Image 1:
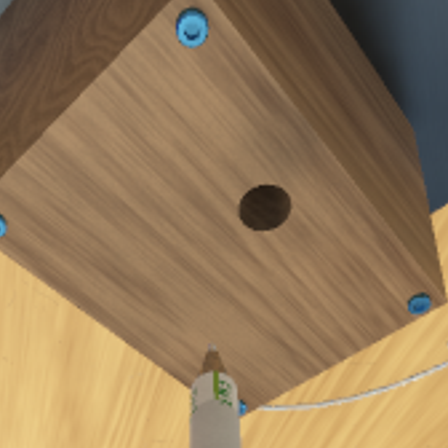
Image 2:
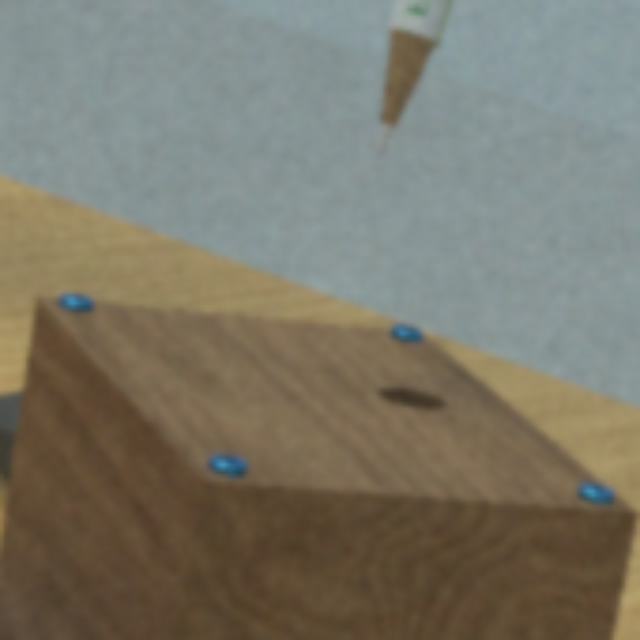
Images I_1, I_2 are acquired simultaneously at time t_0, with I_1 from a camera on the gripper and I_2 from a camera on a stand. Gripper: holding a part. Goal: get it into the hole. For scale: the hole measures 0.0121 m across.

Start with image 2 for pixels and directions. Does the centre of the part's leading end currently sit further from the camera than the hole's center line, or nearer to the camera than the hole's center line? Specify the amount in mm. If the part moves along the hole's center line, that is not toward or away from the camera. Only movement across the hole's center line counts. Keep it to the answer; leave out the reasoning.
further, 4 mm
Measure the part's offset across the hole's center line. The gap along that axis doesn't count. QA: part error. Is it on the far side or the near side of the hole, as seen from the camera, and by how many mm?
Far side, 4 mm
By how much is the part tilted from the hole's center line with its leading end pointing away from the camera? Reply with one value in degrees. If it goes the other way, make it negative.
-21
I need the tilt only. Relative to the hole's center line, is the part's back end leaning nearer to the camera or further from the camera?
further
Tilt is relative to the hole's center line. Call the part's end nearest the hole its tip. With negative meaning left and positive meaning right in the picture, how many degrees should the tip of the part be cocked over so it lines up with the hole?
6°
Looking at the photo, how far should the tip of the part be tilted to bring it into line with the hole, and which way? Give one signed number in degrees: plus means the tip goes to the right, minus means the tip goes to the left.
6°
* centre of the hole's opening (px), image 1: (264, 208)
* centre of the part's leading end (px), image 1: (212, 344)
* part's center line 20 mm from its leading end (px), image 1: (213, 393)
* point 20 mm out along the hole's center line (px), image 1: (270, 274)
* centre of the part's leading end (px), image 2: (379, 155)
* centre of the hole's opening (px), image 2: (412, 398)
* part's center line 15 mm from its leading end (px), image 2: (404, 68)
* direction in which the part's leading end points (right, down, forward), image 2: [-0.28, 0.96, -0.03]
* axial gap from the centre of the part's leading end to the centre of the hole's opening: 38 mm
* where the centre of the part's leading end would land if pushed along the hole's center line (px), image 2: (338, 378)
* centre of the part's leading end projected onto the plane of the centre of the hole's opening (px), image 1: (206, 212)
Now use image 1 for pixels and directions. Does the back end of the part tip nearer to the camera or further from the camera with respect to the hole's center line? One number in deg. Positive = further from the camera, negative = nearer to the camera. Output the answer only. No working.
-22
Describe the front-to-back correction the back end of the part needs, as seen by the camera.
Leaning away from the camera
